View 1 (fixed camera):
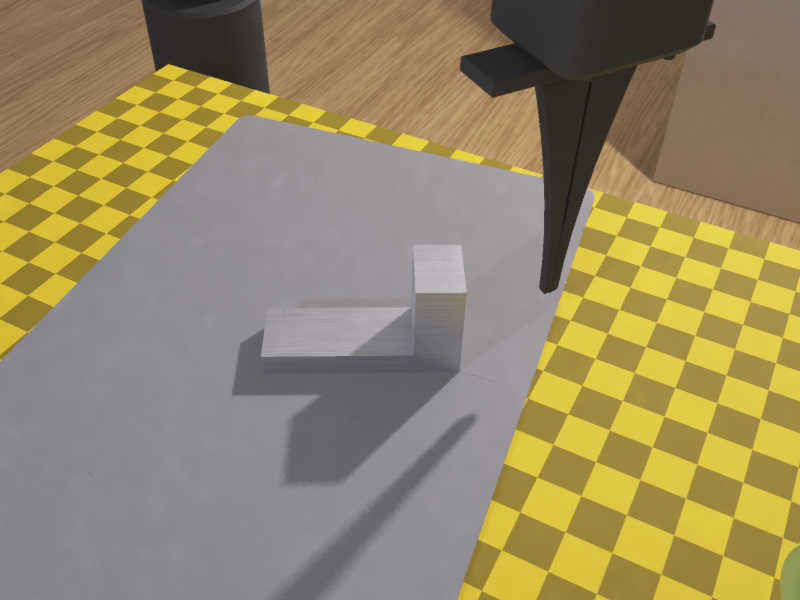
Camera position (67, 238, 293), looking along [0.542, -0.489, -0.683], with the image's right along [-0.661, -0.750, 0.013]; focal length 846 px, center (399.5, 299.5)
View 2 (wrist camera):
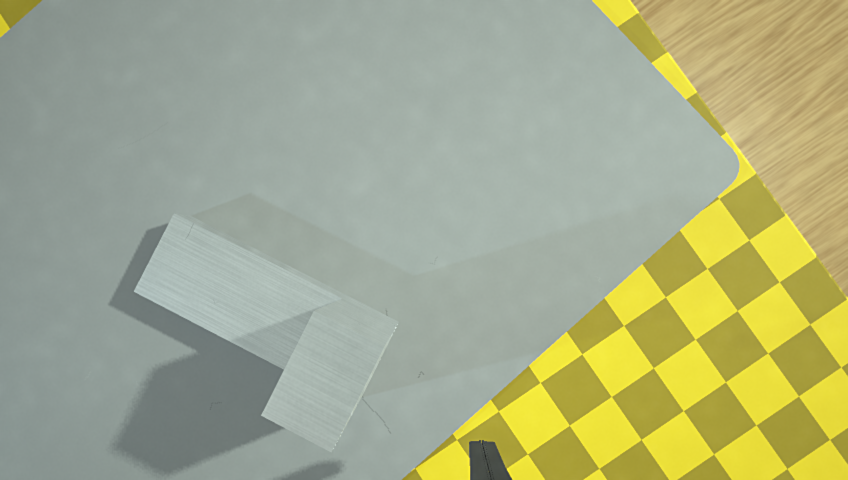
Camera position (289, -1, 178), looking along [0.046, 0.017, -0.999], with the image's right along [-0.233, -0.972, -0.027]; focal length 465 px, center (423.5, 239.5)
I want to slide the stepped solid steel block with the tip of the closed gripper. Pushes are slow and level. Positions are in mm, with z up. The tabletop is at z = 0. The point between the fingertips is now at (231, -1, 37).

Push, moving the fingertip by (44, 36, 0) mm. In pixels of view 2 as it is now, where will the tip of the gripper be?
(332, 330)

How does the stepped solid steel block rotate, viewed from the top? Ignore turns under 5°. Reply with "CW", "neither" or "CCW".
CCW

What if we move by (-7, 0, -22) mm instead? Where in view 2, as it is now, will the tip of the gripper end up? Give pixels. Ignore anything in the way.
(479, 440)

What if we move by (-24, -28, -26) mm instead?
(568, 467)

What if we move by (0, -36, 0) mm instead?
(601, 418)
